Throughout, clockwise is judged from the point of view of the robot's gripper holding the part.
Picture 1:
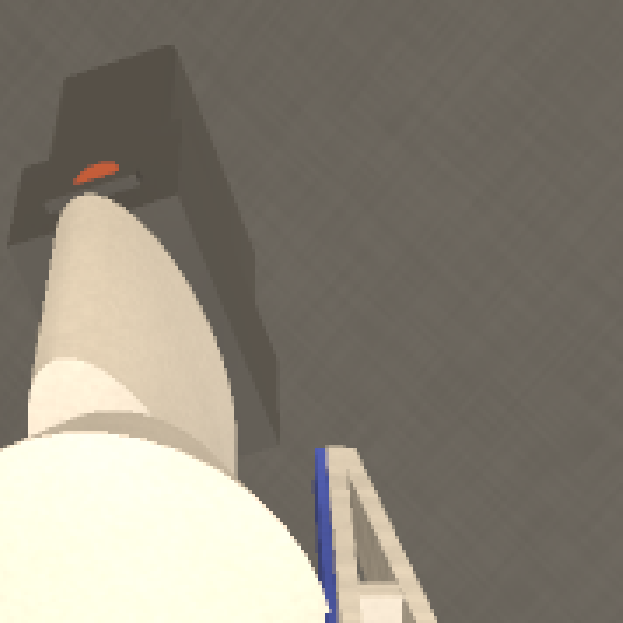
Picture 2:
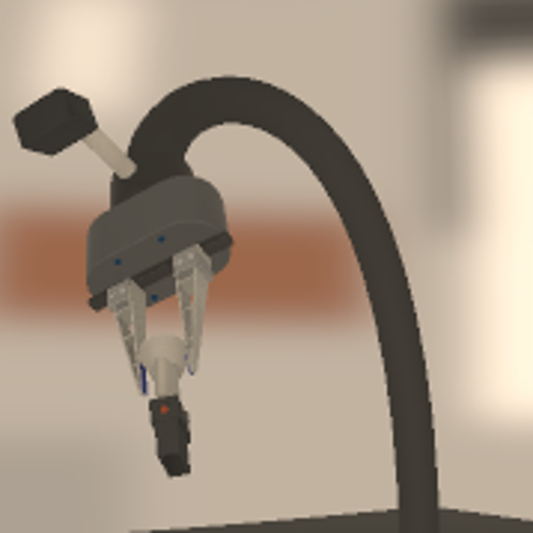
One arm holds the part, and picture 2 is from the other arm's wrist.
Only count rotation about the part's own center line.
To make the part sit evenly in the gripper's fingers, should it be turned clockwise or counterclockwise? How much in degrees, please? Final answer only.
19 deg clockwise

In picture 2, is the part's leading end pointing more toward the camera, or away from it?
Toward
